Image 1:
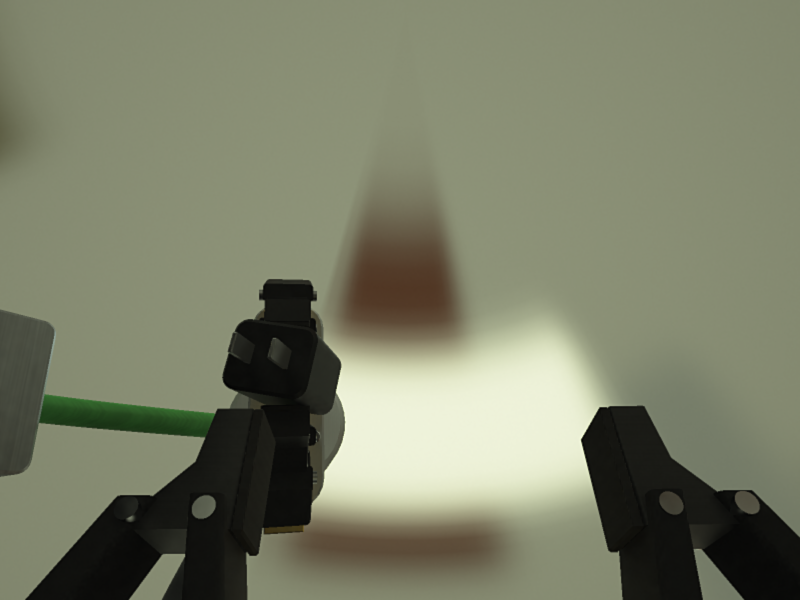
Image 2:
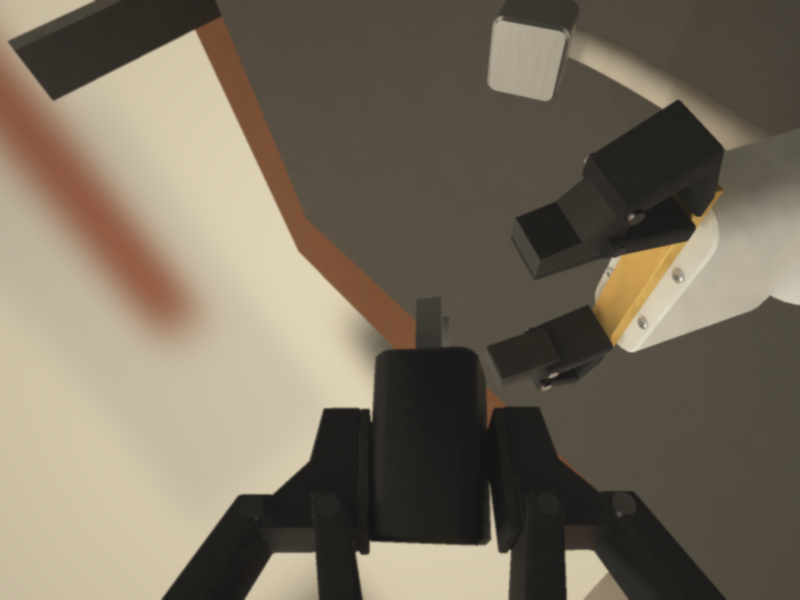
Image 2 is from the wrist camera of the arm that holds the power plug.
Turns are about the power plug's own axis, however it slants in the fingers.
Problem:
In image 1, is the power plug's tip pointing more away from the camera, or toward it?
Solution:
toward
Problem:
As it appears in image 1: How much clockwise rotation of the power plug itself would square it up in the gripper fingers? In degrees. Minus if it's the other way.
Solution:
-13.8
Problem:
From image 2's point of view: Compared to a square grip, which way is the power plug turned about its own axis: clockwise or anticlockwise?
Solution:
anticlockwise
